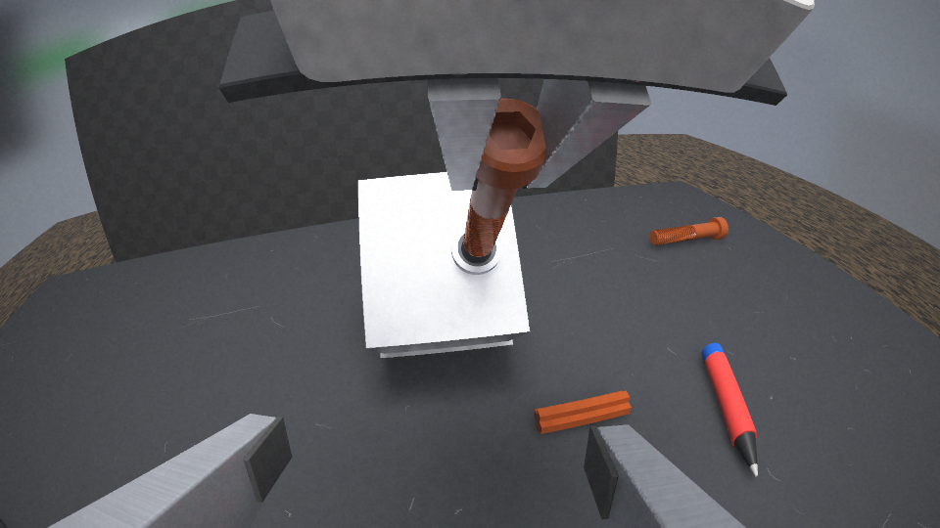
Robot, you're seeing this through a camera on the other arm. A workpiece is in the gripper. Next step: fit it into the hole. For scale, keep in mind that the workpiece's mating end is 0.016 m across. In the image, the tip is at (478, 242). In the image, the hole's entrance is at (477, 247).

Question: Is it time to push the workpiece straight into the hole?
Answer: Yes. It's lined up and straight, so guide it straight in.

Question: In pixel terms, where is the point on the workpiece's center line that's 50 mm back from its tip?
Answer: (489, 203)

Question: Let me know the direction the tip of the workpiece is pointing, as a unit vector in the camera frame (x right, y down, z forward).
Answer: [-0.06, 0.27, 0.96]

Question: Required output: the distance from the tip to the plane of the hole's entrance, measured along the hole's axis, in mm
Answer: 9.1 mm

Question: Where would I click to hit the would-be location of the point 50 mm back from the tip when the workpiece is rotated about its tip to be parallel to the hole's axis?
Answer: (490, 204)

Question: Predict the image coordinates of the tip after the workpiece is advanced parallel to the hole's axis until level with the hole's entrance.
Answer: (477, 247)
